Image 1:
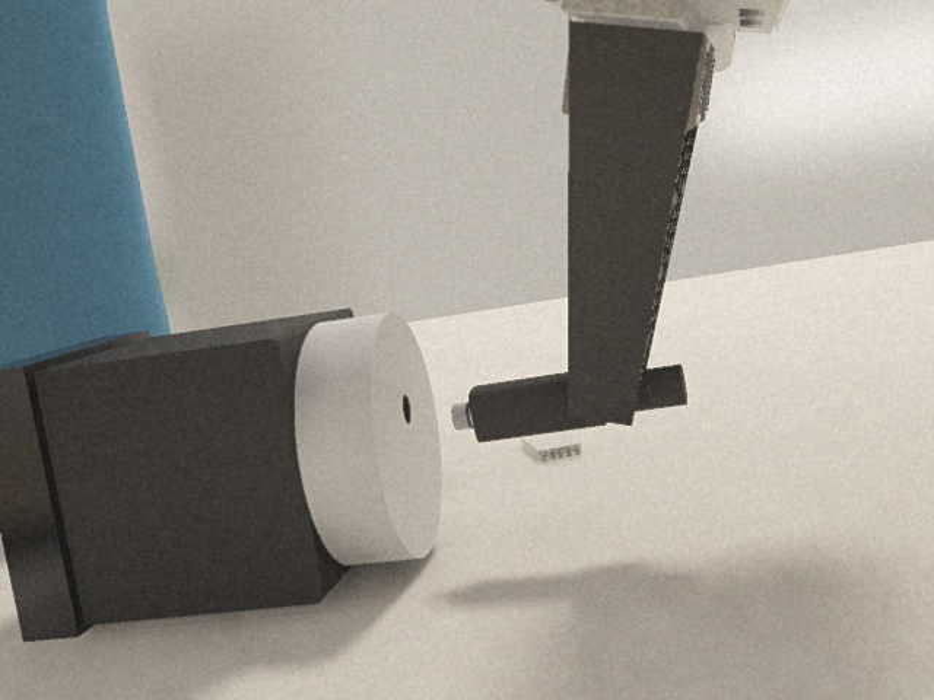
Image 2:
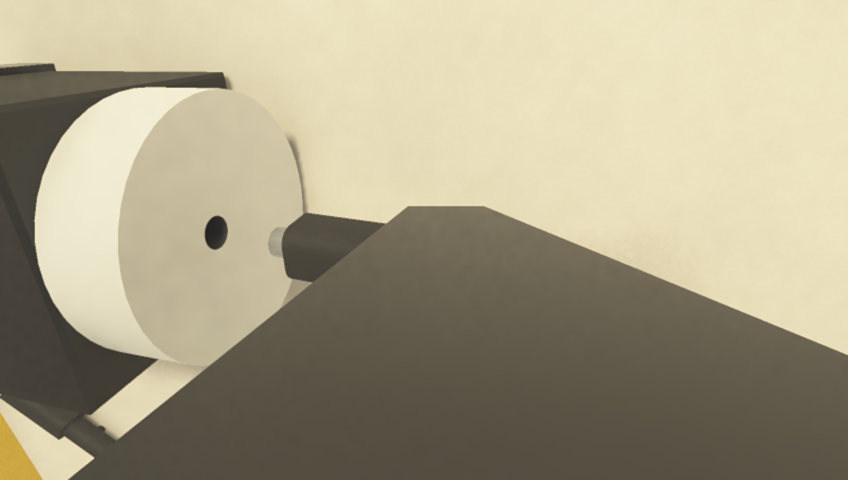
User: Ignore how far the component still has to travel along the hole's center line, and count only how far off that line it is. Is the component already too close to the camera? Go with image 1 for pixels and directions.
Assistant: Yes

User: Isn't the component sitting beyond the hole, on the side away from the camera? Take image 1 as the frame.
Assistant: No

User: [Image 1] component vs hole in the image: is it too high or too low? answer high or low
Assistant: low

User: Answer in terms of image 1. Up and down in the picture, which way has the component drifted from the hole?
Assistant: Down

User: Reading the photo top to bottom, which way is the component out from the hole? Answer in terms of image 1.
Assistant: Toward the bottom

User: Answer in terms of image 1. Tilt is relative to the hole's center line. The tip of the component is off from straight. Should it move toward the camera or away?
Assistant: toward
